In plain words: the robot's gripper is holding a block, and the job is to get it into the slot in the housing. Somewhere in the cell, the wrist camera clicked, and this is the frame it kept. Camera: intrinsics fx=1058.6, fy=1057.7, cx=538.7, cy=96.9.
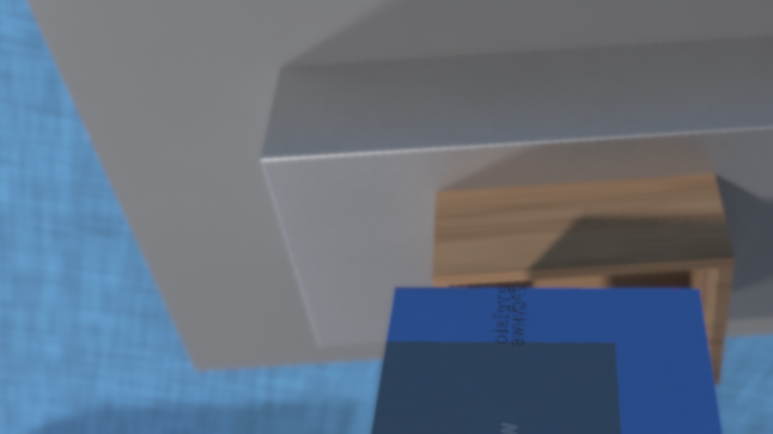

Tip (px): [546, 352]
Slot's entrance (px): [585, 334]
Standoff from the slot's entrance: 17 mm
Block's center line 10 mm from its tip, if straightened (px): [551, 431]
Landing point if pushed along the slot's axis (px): [540, 240]

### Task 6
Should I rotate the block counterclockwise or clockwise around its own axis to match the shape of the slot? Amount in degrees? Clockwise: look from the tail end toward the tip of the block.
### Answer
3° counterclockwise

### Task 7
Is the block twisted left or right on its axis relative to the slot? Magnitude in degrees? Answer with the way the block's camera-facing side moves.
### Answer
3° right

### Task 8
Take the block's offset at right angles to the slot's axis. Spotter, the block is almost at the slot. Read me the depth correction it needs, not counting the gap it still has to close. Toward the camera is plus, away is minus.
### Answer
-20 mm

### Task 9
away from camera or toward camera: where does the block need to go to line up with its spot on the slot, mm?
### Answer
away from camera, 20 mm

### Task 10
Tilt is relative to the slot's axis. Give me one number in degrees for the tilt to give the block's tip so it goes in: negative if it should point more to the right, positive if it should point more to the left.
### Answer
+3°

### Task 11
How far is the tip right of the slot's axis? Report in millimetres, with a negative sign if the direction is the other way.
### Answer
-5

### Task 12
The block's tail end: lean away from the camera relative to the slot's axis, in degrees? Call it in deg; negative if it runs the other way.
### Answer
-6

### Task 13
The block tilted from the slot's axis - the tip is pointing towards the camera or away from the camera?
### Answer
Away

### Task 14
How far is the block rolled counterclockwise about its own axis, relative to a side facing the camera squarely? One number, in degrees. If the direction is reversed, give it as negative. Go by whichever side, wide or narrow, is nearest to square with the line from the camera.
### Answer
0
